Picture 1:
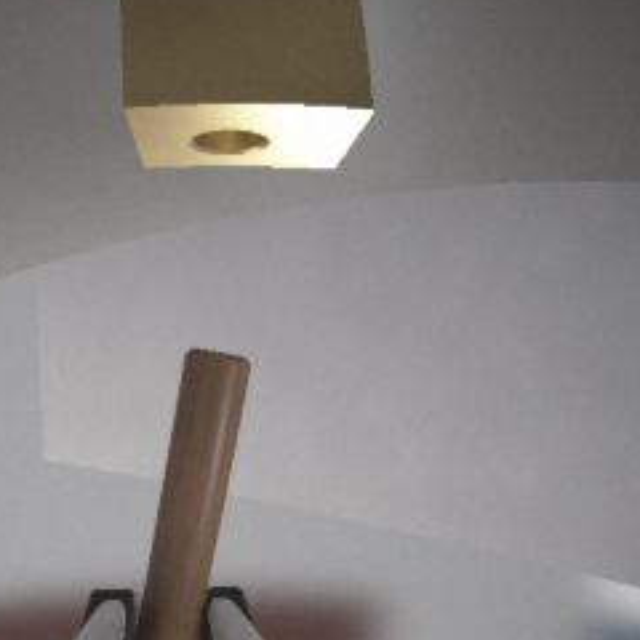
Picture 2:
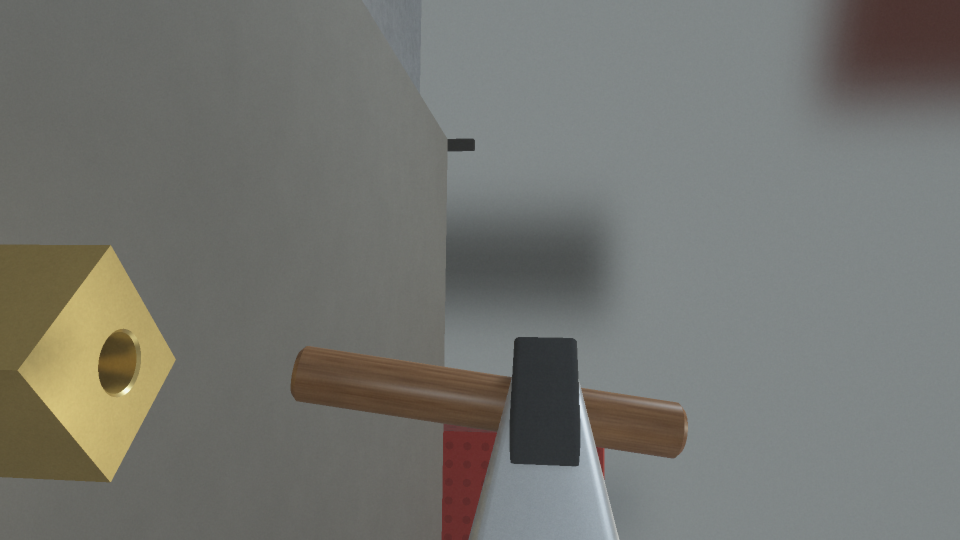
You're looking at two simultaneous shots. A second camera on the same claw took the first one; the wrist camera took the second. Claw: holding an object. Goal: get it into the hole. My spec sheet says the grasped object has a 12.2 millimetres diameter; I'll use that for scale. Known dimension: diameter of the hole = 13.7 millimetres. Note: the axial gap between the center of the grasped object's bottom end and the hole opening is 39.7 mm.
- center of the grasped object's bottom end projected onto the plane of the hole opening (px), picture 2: (128, 367)
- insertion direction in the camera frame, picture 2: [-0.99, -0.01, 0.11]
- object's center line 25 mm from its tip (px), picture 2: (409, 389)
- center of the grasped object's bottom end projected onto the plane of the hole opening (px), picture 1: (212, 144)
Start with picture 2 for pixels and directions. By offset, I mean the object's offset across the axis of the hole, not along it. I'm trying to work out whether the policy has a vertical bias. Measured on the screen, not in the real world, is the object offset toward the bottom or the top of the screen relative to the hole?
Bottom
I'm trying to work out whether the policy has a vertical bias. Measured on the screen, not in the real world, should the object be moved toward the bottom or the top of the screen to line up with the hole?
Top
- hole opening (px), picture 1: (229, 143)
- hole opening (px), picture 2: (120, 362)
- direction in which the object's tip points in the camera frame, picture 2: [-0.99, -0.15, -0.01]
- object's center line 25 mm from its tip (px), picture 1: (195, 484)
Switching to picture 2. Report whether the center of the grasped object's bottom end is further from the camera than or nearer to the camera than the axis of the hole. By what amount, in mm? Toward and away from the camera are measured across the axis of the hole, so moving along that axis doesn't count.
3.0 mm further
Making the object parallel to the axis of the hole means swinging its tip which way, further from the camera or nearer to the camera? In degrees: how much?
8.3° further
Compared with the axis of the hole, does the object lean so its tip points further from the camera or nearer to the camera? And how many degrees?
8.3° nearer
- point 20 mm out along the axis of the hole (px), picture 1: (234, 245)
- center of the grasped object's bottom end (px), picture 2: (297, 372)
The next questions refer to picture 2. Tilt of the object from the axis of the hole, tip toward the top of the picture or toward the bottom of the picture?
up
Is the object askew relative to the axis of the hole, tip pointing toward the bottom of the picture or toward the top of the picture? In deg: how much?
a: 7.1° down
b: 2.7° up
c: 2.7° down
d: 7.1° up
d
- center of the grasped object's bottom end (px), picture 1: (219, 352)
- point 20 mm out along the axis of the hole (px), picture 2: (206, 365)
